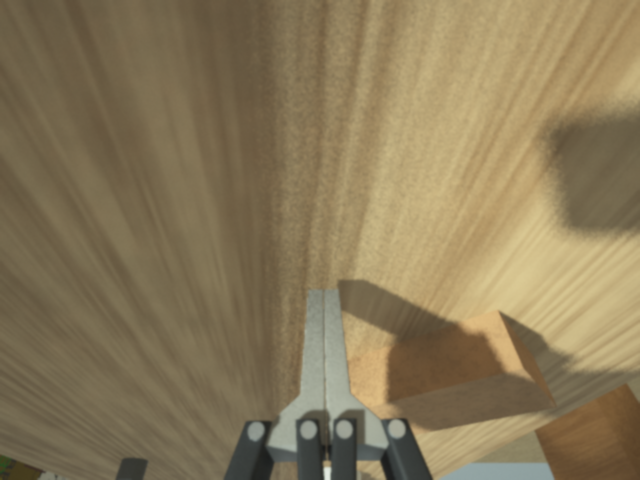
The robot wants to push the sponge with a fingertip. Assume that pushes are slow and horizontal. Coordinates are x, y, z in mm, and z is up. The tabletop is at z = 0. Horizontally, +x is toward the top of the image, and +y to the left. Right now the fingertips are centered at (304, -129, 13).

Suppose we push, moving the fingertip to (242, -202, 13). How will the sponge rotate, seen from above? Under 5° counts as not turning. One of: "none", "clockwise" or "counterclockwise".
clockwise

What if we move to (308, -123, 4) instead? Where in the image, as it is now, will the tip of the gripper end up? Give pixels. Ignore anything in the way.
(308, 282)

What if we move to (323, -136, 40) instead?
(346, 346)

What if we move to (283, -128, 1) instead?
(320, 308)

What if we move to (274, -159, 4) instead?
(380, 323)

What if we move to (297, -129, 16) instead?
(323, 321)

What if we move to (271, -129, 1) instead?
(322, 321)

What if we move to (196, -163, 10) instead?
(372, 390)
